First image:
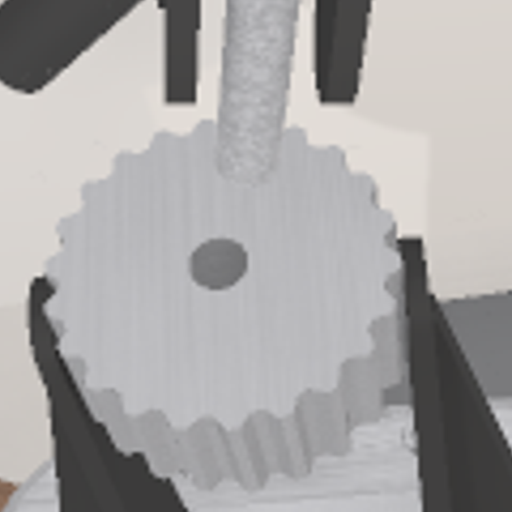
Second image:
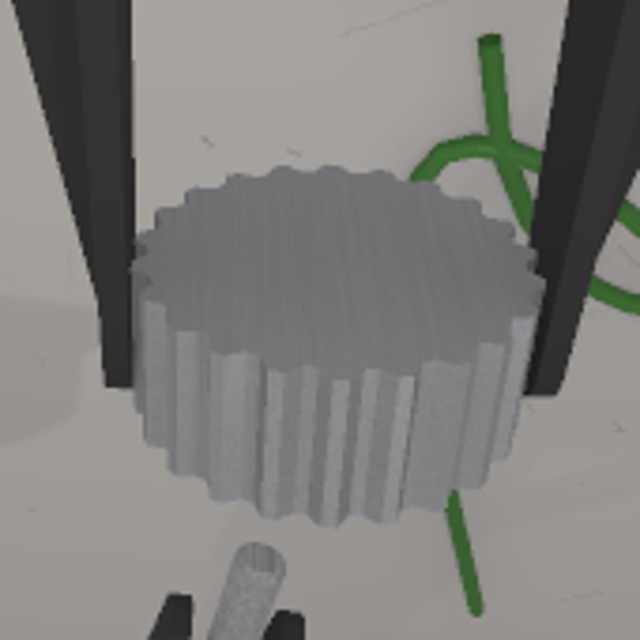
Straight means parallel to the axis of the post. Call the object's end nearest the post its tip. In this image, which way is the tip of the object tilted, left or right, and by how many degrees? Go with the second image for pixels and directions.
Right, 12 degrees
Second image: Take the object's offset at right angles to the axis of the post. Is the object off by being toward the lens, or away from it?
Away from the lens, 3.1 mm.
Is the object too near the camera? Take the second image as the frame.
No
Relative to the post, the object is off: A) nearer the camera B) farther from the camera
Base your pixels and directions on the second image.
B
